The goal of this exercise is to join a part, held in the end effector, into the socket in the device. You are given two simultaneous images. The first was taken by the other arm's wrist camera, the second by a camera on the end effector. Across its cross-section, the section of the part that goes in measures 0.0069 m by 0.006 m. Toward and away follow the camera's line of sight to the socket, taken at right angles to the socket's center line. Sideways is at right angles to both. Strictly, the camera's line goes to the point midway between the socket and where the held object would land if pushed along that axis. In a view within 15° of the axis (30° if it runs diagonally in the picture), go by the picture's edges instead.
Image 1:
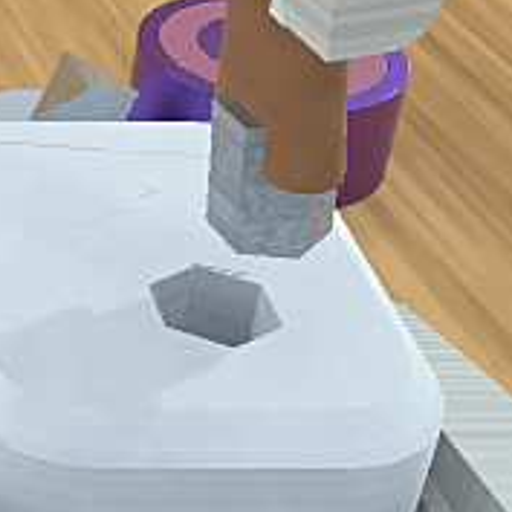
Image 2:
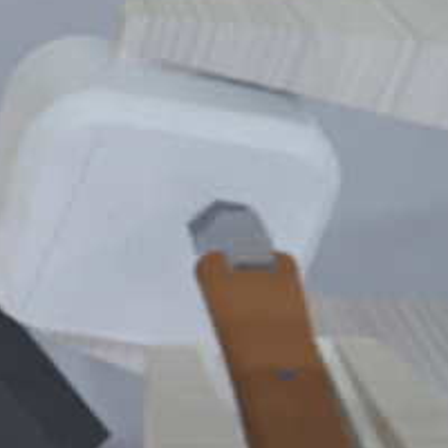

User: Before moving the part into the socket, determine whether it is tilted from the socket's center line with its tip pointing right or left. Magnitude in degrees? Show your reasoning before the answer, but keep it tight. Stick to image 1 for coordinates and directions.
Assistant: Tip at (268, 228)
10 mm back along its center line: (281, 78)
If it were straight, that would be at (303, 79)
The difference has a component of 21.6 px left
At about 19.42 px/mm, that's 21.6 / 19.42 = 1.1 mm
Its rear end leans asin(1.1 / 10) = 6° that way, so its tip points right
=> Right, 6°
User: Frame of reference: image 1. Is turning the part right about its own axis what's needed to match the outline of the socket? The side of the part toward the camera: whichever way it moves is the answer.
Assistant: No
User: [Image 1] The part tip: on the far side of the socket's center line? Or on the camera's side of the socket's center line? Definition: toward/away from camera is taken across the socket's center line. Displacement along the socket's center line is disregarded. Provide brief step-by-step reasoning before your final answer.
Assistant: Image 1: tip at (268, 228), socket at (214, 305)
Image 2: tip at (234, 234), socket at (223, 230)
Let g be the gap along the axis, d the offset away from image 1's camera, and s the offset to the right in image 1
s ≈ 1.9 mm
In image 1 it looks 5.0 mm out along the axis: 0.81 g + 0.59 d - 0.01 s = 5.0
In image 2 it looks 0.7 mm out along the axis: 0.56 g - 0.73 d - 0.39 s = 0.7
Solving: g = 4.9 mm, d = 1.8 mm
=> Far side
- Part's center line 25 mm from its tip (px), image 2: (288, 413)
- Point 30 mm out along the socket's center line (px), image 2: (307, 415)
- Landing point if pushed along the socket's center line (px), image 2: (223, 208)
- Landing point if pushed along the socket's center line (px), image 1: (252, 296)
